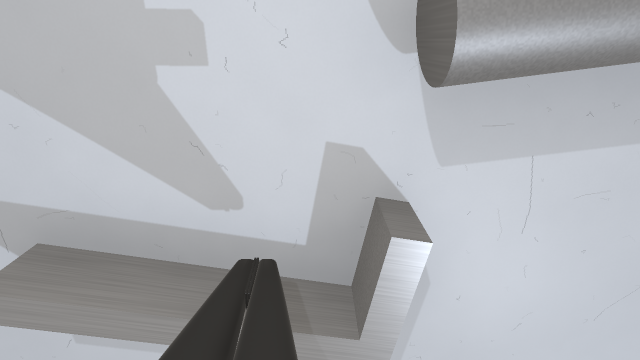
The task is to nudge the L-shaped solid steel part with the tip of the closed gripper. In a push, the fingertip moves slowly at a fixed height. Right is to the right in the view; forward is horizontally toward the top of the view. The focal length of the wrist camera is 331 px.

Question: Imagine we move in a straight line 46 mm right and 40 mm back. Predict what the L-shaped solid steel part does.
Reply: It slides, and turns clockwise by about 10° (seen from above).

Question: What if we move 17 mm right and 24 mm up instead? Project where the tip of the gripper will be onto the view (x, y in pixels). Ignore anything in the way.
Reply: [298, 310]

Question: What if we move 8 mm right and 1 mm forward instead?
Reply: [277, 263]
